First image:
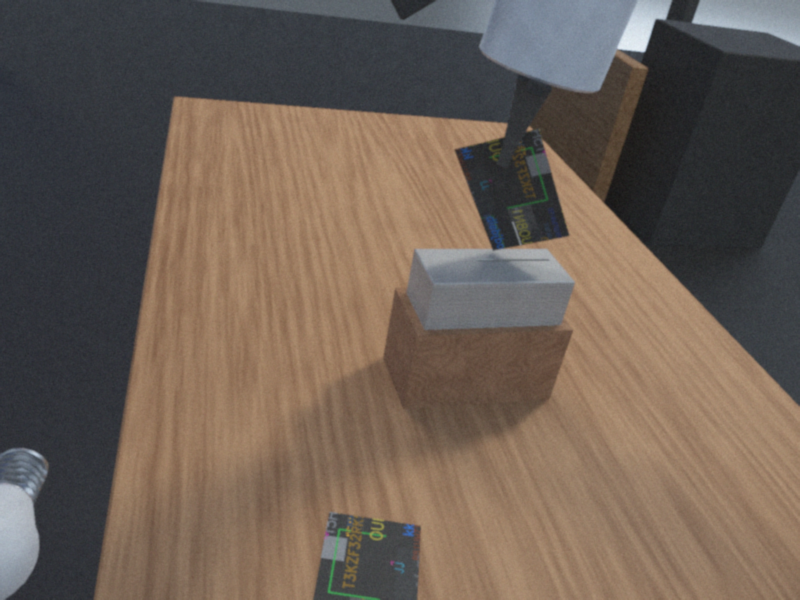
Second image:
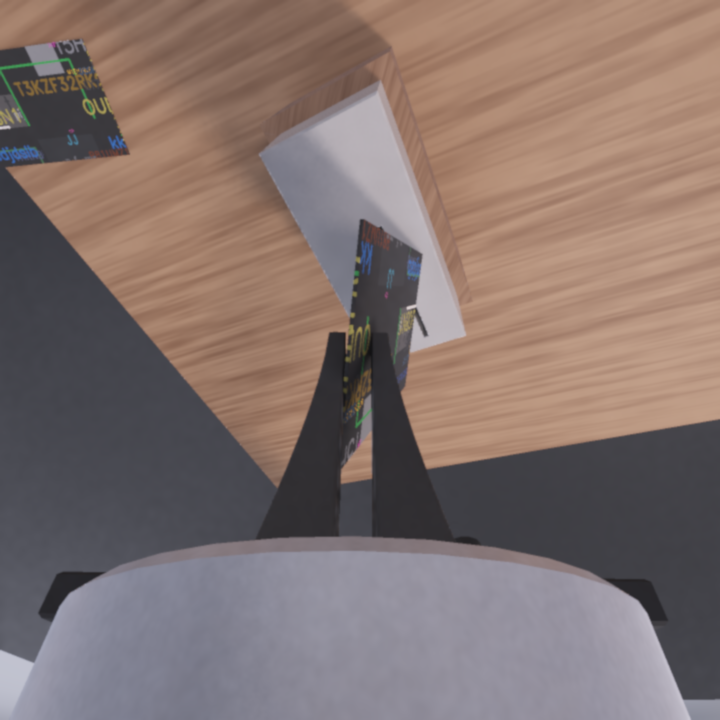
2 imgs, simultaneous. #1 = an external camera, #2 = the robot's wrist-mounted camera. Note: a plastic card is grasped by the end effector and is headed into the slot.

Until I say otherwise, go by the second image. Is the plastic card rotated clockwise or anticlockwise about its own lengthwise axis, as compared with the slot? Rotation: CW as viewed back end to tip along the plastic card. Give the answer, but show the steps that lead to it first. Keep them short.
Across its tip, its midline runs from (404, 382) to (421, 257)
Matched to the slot, that would run from (432, 381) to (392, 261)
So it's rolled about 26° clockwise
Answer: Clockwise
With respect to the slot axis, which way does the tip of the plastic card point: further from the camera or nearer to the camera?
Further
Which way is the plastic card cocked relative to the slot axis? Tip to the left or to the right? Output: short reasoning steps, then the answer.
Tip at (412, 322)
50 mm back along its center line: (385, 335)
If it were straight, that would be at (417, 411)
The difference has a component of 27.7 px to the left
At about 3.33 px/mm, that's 27.7 / 3.33 = 8.3 mm
Its back end leans asin(8.3 / 50) = 10° that way, so its tip points to the right
Answer: Right
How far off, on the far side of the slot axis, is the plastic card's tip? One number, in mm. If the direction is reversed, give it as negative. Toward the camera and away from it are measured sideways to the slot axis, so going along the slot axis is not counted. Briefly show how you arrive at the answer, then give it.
The second image: tip at (412, 322), slot at (404, 286)
The first image: tip at (530, 243), slot at (513, 260)
Let g be the gap along the axis, d the offset away from the second image's camera, and s the offset to the right in the second image
s ≈ 2.7 mm
In the second image it looks 14.3 mm out along the axis: 0.48 g + 0.88 d - 0.01 s = 14.3
In the first image it looks 14.1 mm out along the axis: 0.89 g + 0.09 d + 0.45 s = 14.1
Solving: g = 13.6 mm, d = 8.9 mm
Answer: 8.9
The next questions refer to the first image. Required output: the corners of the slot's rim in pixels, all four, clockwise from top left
(476, 259), (548, 259), (549, 260), (477, 261)
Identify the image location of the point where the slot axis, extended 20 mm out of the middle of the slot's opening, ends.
(520, 234)
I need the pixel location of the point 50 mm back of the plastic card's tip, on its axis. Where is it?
(511, 185)
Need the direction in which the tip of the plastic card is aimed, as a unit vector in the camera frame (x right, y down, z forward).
[0.36, 0.70, 0.62]
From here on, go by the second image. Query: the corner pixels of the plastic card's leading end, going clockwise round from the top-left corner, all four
(420, 257), (422, 257), (405, 382), (403, 382)
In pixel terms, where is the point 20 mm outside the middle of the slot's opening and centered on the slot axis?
(405, 312)
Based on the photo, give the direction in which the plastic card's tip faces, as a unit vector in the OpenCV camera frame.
[0.28, -0.17, 0.95]
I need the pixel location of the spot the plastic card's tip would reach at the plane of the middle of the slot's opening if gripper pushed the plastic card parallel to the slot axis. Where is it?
(411, 304)
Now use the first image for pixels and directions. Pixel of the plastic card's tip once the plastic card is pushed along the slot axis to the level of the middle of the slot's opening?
(525, 260)
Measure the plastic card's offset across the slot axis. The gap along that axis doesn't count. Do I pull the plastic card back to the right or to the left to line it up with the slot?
left
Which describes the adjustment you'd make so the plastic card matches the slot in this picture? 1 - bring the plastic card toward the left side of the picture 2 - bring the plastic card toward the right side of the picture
1
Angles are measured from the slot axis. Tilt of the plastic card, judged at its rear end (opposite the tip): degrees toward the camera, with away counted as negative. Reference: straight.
17°
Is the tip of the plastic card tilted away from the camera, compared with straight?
Yes
